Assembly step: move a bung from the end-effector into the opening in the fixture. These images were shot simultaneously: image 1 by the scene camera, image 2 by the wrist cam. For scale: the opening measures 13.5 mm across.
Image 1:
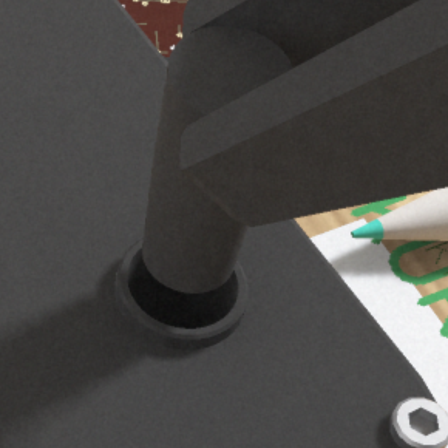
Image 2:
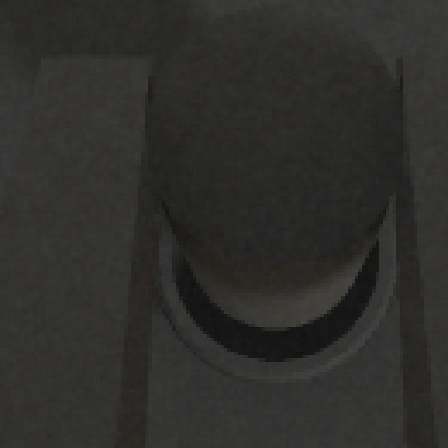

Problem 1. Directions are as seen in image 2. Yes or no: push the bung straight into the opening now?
Yes. It's lined up and straight, so push it straight in.
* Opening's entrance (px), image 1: (182, 281)
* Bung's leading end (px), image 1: (188, 254)
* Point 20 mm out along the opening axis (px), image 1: (205, 183)
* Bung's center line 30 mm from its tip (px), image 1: (225, 95)
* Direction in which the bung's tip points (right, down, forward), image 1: [0.02, 0.67, 0.74]
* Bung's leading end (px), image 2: (275, 238)
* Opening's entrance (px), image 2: (275, 254)
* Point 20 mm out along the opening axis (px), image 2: (275, 200)
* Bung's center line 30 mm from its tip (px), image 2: (275, 147)
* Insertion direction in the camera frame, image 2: [0.00, 0.37, 0.93]
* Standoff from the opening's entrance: 5.8 mm
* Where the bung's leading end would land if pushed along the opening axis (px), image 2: (275, 252)
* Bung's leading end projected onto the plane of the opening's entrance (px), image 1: (182, 281)
